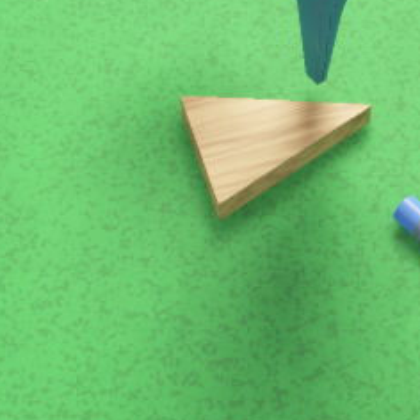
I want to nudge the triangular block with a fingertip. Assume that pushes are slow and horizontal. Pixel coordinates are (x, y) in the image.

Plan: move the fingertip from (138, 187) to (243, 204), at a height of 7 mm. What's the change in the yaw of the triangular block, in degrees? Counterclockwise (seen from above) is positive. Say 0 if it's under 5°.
21

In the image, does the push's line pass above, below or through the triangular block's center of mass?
Below it

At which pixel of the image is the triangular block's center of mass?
(257, 142)

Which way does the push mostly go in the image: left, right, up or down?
right
